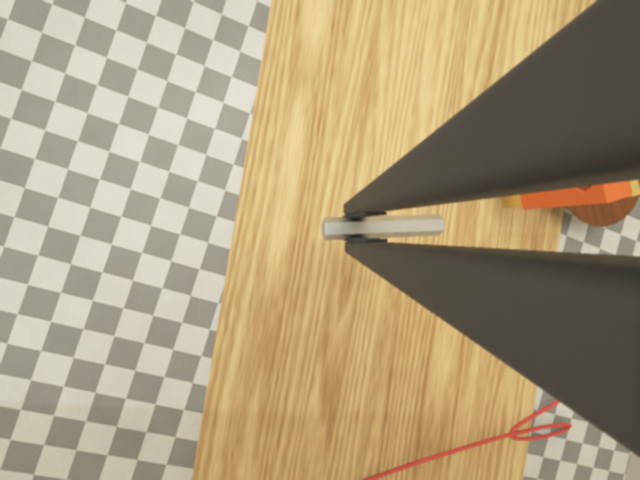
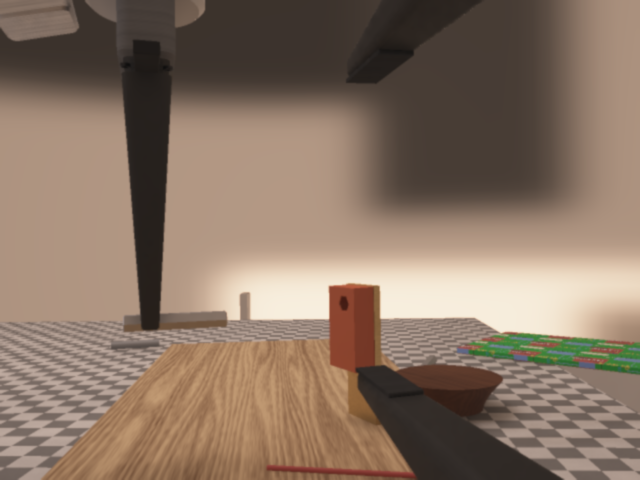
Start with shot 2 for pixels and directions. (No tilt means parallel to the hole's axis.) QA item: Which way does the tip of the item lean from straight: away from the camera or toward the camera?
The tip leans 14° toward the camera.
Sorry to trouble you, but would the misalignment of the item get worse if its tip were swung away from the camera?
No
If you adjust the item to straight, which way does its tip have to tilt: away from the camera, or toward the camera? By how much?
Away from the camera, 14 degrees
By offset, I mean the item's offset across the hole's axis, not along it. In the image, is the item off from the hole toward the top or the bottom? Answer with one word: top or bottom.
bottom
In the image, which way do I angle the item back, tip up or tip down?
Tip up
